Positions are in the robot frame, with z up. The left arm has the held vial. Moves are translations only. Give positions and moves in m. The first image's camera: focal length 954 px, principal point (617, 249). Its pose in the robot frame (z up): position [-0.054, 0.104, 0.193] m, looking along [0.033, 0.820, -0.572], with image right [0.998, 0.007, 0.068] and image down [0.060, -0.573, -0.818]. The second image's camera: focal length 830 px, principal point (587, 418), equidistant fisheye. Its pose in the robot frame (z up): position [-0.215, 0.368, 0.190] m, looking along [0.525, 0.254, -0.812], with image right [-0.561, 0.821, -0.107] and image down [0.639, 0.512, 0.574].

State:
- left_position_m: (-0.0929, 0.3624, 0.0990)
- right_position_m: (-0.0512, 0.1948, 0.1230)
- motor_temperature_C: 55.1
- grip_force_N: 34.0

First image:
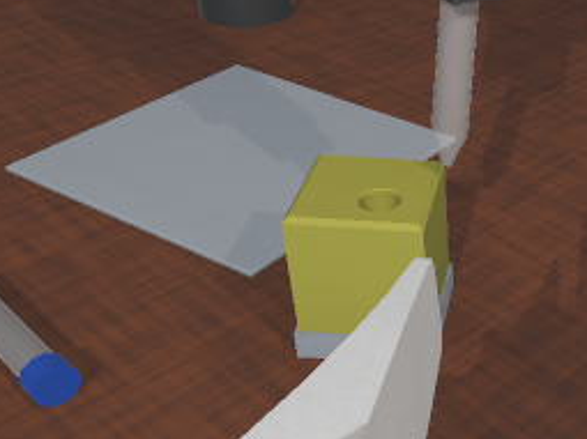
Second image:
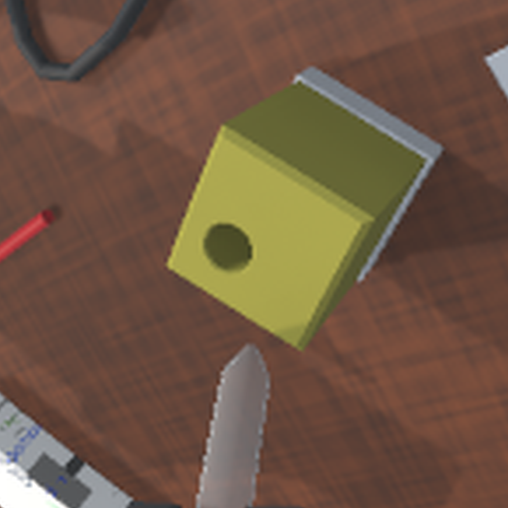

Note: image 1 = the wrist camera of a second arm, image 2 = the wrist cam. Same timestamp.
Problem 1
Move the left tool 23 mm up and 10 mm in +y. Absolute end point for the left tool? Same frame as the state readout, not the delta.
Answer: (-0.0929, 0.3724, 0.1220)
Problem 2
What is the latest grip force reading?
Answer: 34.0 N
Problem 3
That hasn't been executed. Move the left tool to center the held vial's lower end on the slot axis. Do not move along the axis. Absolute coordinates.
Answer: (-0.1093, 0.3477, 0.0990)
